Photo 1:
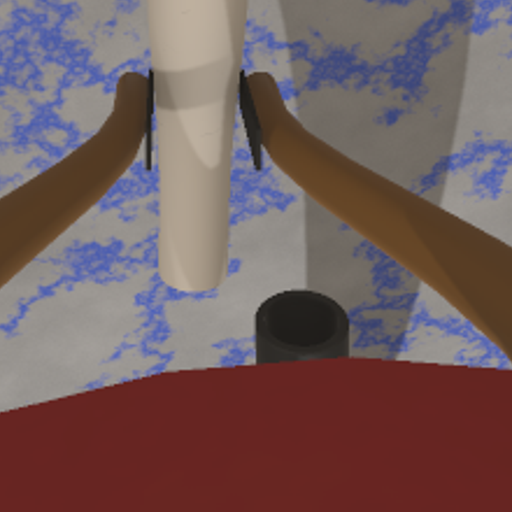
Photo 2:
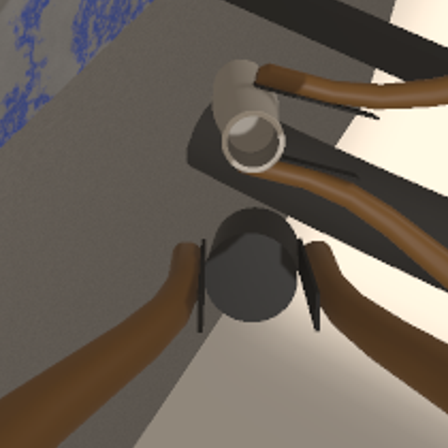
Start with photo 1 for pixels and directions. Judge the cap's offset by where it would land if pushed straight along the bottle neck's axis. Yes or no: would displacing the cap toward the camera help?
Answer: No
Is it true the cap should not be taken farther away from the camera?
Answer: No
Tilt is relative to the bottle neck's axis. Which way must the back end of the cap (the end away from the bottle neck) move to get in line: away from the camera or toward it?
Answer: Toward it
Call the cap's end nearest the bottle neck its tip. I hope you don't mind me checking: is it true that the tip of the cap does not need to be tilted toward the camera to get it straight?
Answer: Yes
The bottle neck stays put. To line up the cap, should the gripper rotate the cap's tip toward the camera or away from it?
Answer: Rotate the tip 5° away from the camera.
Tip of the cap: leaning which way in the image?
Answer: Left
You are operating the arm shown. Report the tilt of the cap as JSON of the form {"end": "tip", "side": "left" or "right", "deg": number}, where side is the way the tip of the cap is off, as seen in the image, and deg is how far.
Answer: {"end": "tip", "side": "left", "deg": 3}
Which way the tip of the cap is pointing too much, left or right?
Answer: It points too much to the left.
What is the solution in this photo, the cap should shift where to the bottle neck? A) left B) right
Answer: A
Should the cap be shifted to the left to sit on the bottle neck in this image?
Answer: Yes
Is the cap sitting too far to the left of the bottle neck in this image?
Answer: No
